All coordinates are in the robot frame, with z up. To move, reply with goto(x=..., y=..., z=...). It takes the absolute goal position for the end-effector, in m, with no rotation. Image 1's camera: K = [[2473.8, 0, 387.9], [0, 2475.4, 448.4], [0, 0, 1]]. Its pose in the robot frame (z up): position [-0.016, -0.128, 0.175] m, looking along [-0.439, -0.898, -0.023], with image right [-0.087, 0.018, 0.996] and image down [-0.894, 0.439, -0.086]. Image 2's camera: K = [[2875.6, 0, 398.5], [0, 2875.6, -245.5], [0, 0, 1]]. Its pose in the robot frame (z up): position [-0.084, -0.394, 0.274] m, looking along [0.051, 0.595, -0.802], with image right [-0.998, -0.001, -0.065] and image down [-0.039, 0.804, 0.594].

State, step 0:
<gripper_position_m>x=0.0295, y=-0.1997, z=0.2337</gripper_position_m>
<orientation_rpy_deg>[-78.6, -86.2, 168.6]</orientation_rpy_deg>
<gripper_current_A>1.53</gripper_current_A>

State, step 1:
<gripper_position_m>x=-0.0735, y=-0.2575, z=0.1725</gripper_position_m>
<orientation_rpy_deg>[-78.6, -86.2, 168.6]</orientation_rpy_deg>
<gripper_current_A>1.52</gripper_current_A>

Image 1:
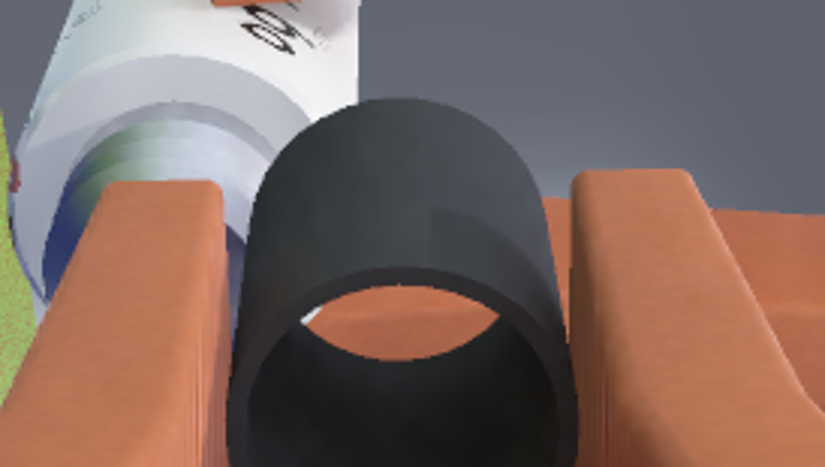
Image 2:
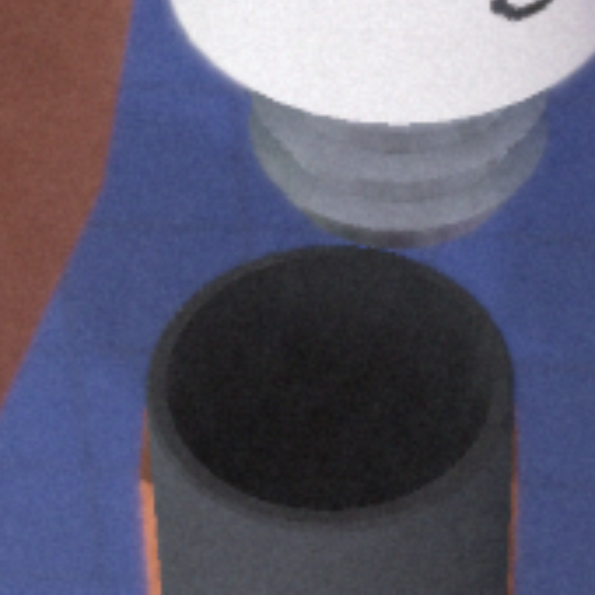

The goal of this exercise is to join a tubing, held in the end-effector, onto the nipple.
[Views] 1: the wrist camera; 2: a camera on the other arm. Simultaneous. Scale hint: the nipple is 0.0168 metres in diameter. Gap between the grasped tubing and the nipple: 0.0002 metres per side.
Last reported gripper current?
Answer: 1.52 A

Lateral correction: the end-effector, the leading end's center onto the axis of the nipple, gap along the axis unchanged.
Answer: goto(x=-0.0761, y=-0.2577, z=0.1568)
